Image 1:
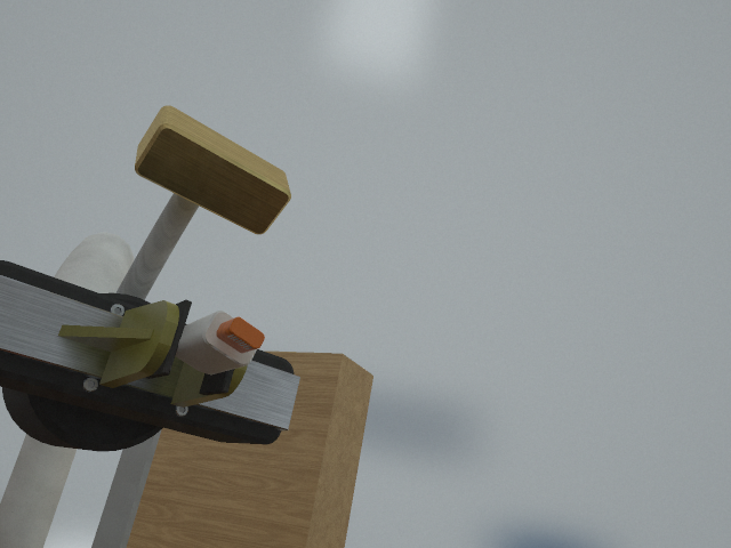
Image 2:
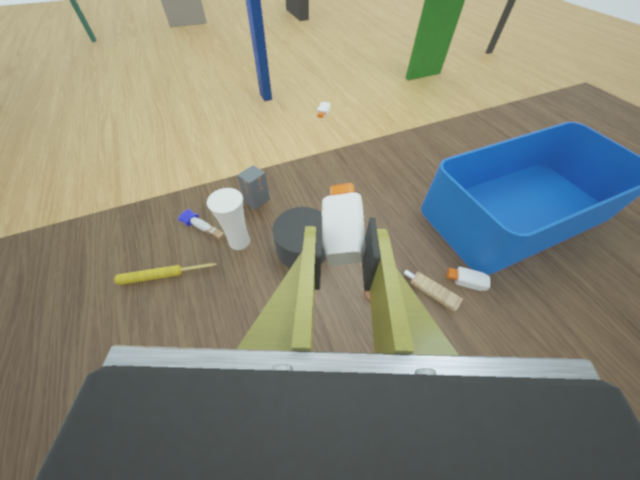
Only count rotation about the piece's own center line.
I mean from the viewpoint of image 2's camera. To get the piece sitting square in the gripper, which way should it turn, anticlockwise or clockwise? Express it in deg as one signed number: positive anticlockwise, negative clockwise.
-14
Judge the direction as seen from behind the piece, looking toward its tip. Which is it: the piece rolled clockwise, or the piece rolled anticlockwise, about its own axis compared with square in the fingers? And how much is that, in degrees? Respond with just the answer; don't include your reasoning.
Anticlockwise, 14°
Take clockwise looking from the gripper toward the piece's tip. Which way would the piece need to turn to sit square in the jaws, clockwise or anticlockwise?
Clockwise
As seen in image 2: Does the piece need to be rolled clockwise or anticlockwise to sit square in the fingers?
Clockwise
